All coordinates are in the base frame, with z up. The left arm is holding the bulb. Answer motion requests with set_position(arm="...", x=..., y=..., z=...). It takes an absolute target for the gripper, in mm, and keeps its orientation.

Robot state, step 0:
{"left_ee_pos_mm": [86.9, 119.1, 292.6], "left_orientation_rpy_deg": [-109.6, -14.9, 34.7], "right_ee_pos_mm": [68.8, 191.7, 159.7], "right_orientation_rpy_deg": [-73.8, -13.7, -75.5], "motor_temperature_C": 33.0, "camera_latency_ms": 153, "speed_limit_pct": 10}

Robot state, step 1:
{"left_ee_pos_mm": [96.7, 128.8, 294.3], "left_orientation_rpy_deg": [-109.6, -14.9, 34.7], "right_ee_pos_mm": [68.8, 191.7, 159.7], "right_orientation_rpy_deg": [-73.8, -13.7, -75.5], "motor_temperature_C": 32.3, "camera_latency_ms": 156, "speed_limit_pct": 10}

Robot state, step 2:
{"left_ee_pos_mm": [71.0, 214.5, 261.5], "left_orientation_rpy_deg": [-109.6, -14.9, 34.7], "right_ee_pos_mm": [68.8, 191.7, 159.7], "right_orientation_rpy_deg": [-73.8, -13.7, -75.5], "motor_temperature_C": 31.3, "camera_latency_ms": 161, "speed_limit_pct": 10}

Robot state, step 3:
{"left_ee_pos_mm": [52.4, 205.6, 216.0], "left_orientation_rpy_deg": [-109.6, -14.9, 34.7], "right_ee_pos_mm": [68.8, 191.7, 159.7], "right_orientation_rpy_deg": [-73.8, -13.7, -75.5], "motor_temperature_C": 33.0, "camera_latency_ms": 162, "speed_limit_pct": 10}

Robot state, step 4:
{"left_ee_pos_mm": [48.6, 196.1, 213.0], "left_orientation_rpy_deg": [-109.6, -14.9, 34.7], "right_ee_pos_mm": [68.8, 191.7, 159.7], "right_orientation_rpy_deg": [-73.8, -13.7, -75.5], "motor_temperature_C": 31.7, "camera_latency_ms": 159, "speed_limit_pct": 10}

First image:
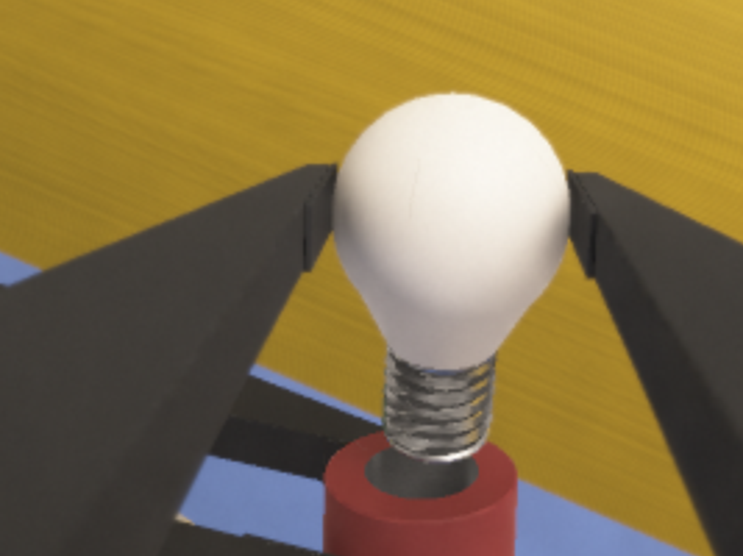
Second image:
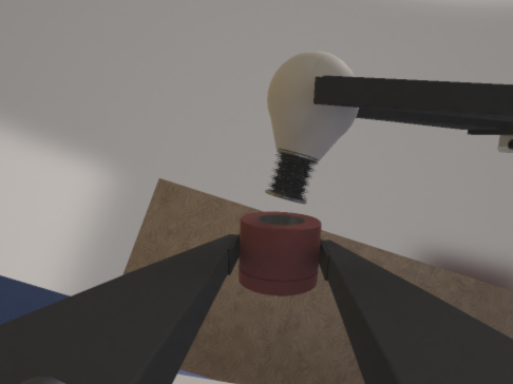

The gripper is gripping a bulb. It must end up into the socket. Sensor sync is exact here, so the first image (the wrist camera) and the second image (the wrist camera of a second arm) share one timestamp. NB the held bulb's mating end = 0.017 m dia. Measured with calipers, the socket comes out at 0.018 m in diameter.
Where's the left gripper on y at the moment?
196.1
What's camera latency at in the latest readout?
159 ms
